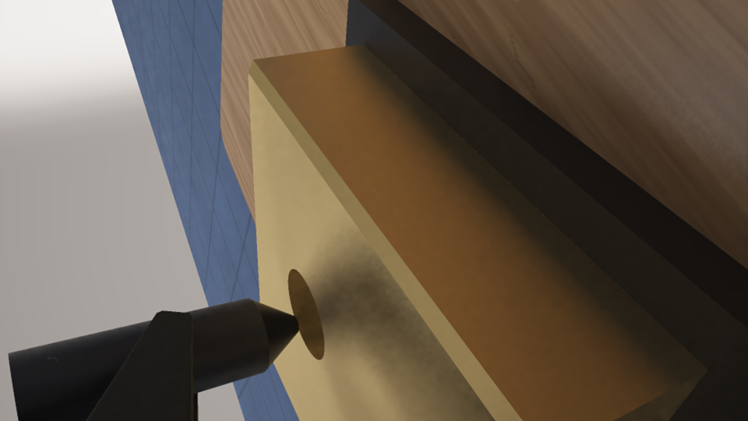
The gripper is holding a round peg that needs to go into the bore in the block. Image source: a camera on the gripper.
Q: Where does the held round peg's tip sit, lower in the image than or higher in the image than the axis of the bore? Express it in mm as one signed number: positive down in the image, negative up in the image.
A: +1.0
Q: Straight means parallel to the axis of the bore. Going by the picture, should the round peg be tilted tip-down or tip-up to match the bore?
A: tip-up
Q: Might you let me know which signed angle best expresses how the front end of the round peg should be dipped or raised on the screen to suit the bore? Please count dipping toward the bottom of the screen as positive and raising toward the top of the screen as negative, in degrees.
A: -4°
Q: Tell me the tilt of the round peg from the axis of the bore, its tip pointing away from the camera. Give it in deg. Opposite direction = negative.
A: +9
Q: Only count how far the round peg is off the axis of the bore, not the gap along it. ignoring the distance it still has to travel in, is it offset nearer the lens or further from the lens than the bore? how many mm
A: further from the lens, 6.9 mm
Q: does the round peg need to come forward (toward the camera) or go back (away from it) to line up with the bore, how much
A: forward, 6.9 mm
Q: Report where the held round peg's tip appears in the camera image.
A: [295, 324]
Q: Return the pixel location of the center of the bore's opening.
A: [305, 314]
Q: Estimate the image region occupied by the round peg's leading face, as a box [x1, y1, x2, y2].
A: [291, 315, 299, 333]
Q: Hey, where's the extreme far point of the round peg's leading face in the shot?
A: [291, 325]
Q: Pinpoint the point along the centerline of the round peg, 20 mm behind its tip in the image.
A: [174, 356]
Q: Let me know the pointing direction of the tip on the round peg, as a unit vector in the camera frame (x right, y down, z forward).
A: [0.84, -0.14, 0.53]
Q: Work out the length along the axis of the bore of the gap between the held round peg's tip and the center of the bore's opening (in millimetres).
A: 0.4
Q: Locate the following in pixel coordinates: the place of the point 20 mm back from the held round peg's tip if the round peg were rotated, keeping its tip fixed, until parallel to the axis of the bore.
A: [173, 365]
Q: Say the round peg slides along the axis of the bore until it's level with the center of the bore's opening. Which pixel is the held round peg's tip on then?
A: [297, 323]
